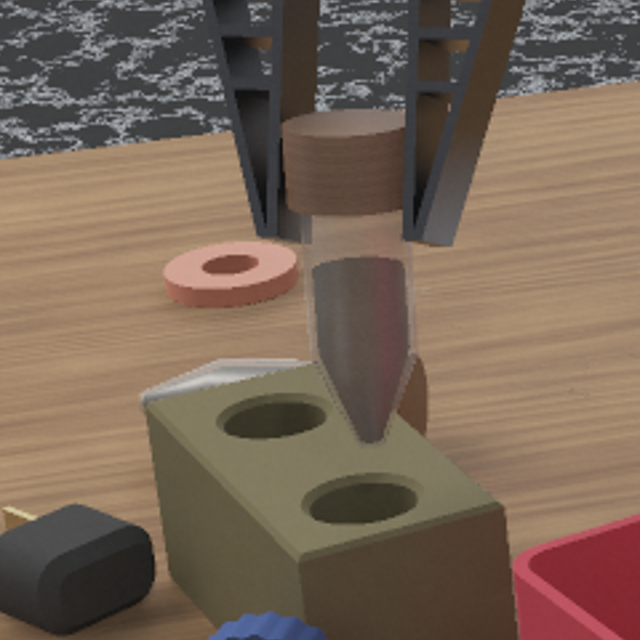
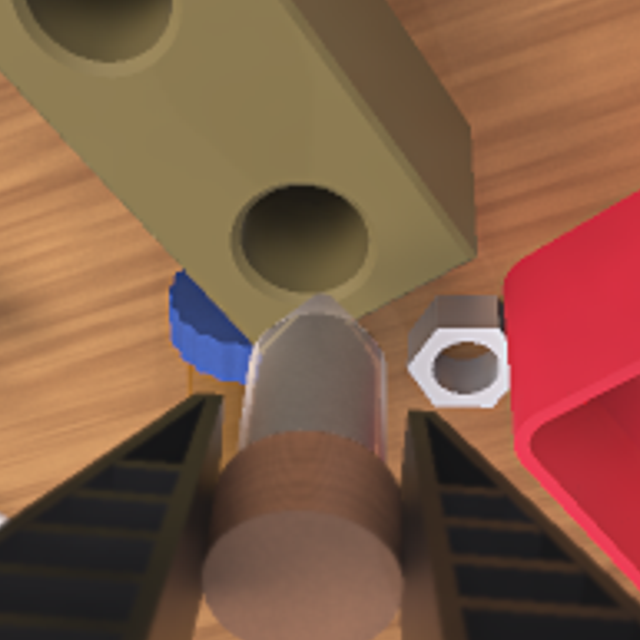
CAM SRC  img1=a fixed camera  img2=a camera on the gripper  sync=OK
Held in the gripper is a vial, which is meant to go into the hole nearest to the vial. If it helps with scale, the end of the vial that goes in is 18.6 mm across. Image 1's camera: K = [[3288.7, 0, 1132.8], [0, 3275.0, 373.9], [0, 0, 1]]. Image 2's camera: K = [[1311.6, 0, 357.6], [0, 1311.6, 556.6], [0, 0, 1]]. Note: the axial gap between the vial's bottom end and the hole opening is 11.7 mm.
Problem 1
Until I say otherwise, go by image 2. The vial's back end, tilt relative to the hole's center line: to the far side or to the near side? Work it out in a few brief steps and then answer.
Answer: If it were straight, the vial would be seen about 38° from end-on
It's seen about 31° from end-on
Its back end leans 38 - 31 = 7° to the near side, so its leading end points to the far side
Final answer: Near side
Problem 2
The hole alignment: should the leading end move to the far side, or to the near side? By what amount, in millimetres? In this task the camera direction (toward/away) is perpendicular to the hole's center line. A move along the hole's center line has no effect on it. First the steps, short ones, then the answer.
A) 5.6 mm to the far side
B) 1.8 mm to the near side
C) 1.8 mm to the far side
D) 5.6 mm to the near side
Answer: Image 2: leading end at (322, 307), hole at (304, 246)
Image 1: leading end at (371, 444), hole at (363, 498)
Let g be the gap along the axis, d the offset away from image 2's camera, and s the offset to the right in image 2
s ≈ 3.4 mm
In image 2 it looks 8.2 mm out along the axis: 0.58 g + 0.82 d - 0.01 s = 8.2
In image 1 it looks 9.4 mm out along the axis: 0.91 g - 0.39 d - 0.15 s = 9.4
Solving: g = 11.7 mm, d = 1.8 mm
Final answer: B
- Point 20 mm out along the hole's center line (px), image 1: (350, 396)
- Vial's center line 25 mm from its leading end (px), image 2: (315, 409)
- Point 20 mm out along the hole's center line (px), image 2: (296, 332)
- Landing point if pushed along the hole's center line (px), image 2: (326, 259)
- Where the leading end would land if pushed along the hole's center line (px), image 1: (378, 503)
